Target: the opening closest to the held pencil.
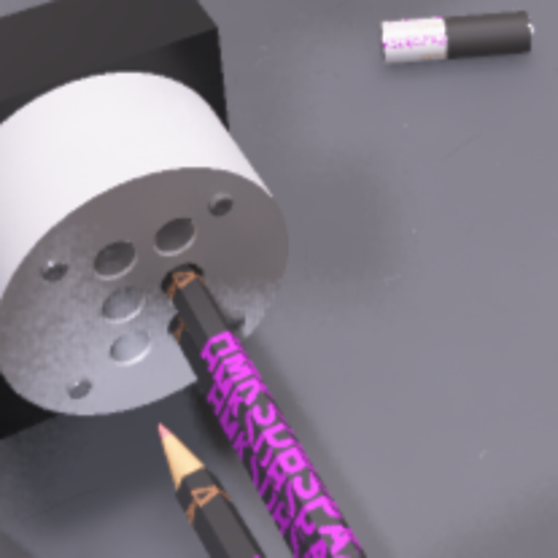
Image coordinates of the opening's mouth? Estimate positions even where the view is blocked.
[123, 305]
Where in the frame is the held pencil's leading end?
[160, 426]
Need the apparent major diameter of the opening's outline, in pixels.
43 px
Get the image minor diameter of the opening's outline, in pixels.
28 px
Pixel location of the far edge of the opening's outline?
[129, 317]
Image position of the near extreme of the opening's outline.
[117, 292]
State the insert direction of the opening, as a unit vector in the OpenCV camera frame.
[-0.46, -0.46, 0.76]
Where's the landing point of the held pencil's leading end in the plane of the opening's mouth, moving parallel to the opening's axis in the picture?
[104, 313]
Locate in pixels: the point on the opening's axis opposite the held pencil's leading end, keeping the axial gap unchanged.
[181, 417]
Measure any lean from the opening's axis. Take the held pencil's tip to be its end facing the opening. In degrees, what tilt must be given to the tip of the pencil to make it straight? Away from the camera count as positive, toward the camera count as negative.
-11°
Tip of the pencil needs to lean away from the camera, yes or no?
No
